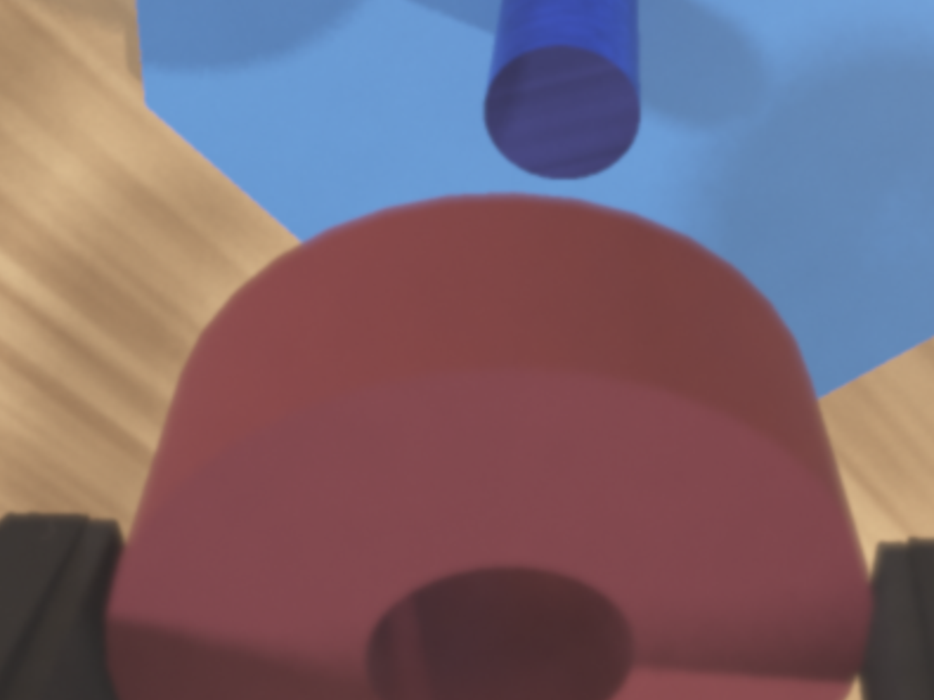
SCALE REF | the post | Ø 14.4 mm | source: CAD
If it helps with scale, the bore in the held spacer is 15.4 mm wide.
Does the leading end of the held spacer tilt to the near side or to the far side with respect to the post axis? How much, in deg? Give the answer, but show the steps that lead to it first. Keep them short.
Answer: Leading end at x=501, y=457
10 mm back along its center line: x=501, y=573
If it were straight, that would be at x=489, y=577
The difference has a component of 4.2 px to the near side
At about 10.74 px/mm, that's 4.2 / 10.74 = 0.4 mm
Its back end leans asin(0.4 / 10) = 2° that way, so its leading end points to the far side
=> far side, 2°
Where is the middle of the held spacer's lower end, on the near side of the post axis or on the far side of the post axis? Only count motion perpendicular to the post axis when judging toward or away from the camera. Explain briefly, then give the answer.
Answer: Leading end at x=501, y=457, post at x=562, y=115
Gap along the axis ≈ 39.0 mm
Pushed straight on, it lands at x=533, y=147
Its miss has a component of 35.3 px to the far side
Scale that way ≈ 9.24 px/mm
Offset = 35.3 / 9.24 = 3.8 mm
=> far side
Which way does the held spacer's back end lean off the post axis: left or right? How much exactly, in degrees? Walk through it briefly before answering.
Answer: Leading end at x=501, y=457
10 mm back along its center line: x=501, y=573
If it were straight, that would be at x=489, y=577
The difference has a component of 11.9 px right
At about 16.35 px/mm, that's 11.9 / 16.35 = 0.7 mm
Its back end leans asin(0.7 / 10) = 4° that way, so its leading end points left
=> right, 4°
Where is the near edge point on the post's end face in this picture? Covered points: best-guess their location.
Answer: x=568, y=45
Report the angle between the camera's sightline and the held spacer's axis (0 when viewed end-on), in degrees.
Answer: 44°
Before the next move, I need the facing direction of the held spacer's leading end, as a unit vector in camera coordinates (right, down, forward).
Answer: [-0.10, -0.53, 0.84]
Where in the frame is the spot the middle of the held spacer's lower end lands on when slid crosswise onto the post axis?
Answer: x=539, y=419
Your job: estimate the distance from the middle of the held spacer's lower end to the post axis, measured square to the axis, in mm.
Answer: 4.5 mm
